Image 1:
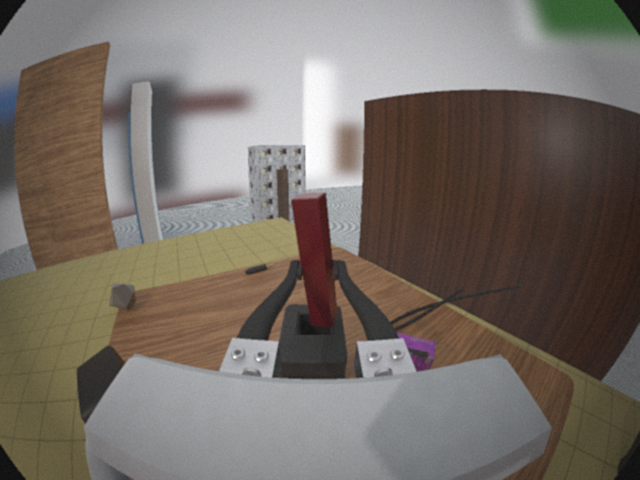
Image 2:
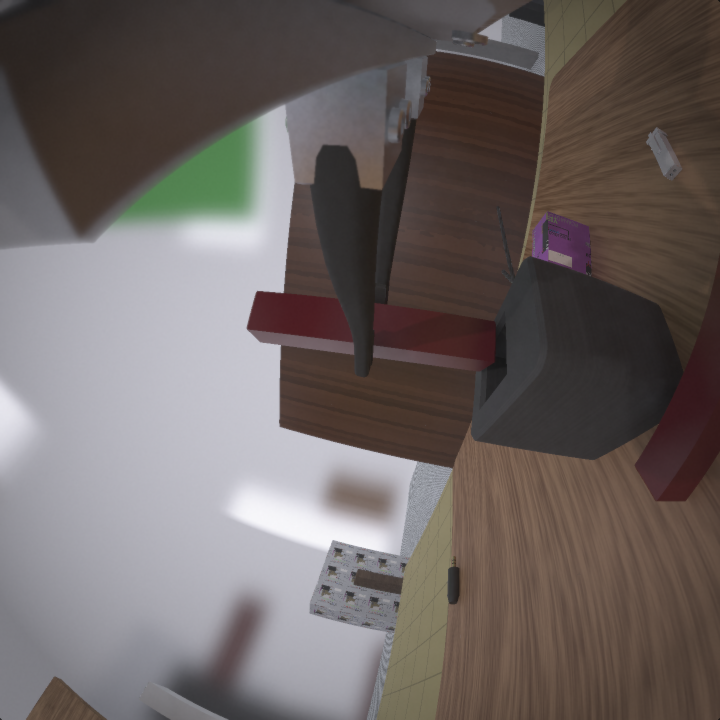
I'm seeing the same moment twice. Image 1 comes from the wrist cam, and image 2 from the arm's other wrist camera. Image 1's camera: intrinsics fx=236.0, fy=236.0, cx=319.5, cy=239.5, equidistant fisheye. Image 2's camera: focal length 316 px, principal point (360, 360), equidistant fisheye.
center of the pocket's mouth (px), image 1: (315, 322)
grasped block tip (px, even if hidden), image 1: (324, 320)
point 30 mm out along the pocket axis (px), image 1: (315, 287)
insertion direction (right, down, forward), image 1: [-0.01, 0.94, 0.35]
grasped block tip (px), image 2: (488, 347)
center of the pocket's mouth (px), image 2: (492, 361)
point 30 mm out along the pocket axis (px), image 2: (412, 344)
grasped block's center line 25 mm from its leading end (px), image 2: (424, 338)
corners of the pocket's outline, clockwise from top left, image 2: (503, 317), (504, 372), (481, 404), (483, 353)
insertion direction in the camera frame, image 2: [0.97, 0.21, -0.13]
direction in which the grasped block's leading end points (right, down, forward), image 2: [0.99, 0.13, -0.05]
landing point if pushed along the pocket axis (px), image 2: (492, 348)
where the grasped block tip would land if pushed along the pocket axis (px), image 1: (324, 321)

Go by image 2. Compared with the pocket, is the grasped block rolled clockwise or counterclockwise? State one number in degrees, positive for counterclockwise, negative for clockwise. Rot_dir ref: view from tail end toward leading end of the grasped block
-18.0

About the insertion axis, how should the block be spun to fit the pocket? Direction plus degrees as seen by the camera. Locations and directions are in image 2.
CCW 18.0°

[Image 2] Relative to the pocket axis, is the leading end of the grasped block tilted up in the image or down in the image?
up

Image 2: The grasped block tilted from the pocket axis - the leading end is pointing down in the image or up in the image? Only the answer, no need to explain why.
up

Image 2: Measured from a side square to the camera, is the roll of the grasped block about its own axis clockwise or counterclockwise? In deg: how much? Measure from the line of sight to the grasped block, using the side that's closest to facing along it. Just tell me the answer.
19.6 deg counterclockwise

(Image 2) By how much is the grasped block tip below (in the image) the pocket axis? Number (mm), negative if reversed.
-4.7

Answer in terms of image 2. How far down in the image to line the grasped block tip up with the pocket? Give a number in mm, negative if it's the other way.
4.7

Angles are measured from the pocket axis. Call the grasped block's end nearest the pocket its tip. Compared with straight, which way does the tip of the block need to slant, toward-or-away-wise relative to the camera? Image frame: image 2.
Toward the camera

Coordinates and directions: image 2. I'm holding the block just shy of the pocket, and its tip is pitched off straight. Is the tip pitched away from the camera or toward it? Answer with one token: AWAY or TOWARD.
AWAY

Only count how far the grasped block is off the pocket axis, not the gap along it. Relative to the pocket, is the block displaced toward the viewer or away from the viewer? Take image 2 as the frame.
Away from the viewer

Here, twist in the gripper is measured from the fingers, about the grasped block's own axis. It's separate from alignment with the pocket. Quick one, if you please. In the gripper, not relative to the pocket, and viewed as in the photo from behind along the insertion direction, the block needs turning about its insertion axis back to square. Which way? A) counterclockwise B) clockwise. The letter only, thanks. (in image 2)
A
